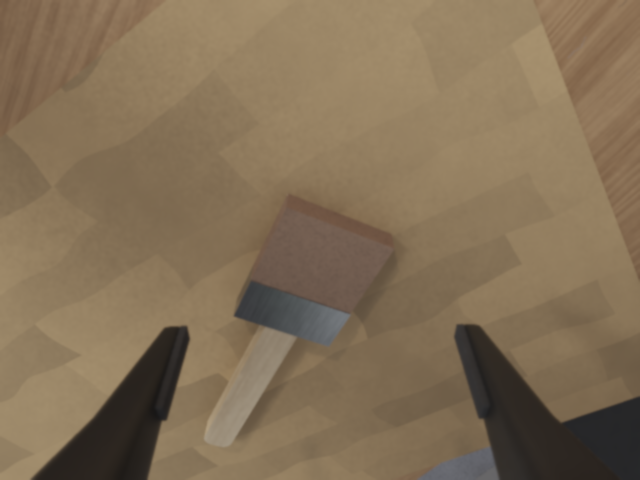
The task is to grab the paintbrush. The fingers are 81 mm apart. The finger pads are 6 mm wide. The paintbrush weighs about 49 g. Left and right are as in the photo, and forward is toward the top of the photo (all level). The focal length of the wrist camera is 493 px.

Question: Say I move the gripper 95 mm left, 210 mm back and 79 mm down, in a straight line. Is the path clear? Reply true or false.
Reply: true

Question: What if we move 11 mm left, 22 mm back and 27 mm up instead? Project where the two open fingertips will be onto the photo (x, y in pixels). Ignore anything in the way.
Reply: (142, 456) and (425, 454)

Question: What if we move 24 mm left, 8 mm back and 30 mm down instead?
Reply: (143, 286) and (366, 284)
